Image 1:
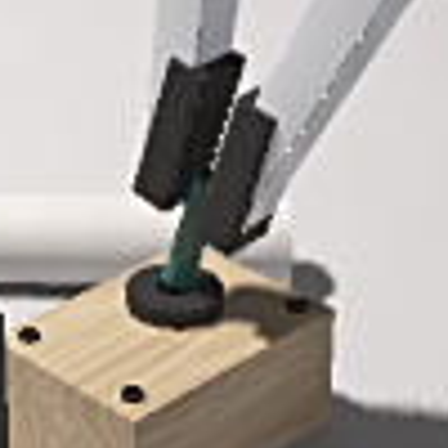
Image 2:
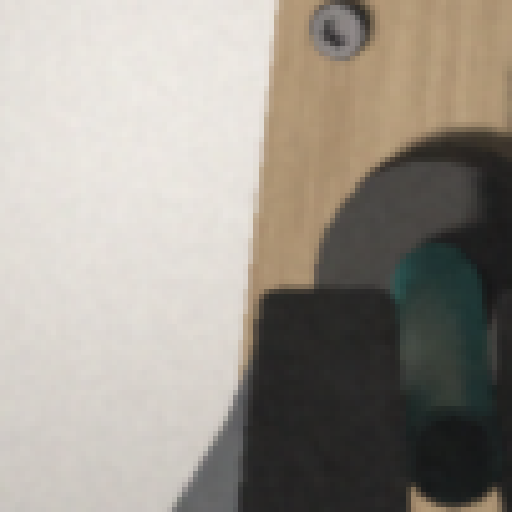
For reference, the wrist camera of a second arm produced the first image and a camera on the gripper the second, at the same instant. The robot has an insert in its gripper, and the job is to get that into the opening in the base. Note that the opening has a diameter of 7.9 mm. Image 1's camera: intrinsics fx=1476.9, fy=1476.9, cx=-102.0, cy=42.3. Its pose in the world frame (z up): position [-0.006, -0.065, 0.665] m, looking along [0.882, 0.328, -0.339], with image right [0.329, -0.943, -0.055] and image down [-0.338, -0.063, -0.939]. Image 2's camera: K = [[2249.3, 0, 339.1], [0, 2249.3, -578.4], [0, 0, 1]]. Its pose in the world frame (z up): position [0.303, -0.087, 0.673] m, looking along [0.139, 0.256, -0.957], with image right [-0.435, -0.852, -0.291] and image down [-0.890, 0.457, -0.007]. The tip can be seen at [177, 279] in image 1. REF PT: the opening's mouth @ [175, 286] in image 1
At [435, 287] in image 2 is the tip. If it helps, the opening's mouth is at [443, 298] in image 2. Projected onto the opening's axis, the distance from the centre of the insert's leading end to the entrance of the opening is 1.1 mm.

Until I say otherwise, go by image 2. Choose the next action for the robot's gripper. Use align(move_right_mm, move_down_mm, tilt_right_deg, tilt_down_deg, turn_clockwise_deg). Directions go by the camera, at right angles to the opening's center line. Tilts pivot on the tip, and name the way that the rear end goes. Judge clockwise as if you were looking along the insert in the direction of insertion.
align(0.3, 1.2, -17, 0, 0)
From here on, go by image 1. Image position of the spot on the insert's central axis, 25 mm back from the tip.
[208, 184]
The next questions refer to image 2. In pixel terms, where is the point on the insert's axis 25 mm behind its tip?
[452, 441]
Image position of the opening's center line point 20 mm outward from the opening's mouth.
[367, 410]
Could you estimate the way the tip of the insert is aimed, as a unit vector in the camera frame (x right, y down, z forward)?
[0.00, 0.00, 1.00]
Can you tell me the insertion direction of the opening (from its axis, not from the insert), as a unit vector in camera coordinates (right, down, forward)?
[0.29, 0.01, 0.96]
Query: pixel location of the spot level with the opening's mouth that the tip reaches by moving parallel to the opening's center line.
[439, 281]
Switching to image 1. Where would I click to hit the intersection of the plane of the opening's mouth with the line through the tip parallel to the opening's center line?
[177, 283]
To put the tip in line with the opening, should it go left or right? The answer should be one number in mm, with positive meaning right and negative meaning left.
-0.4
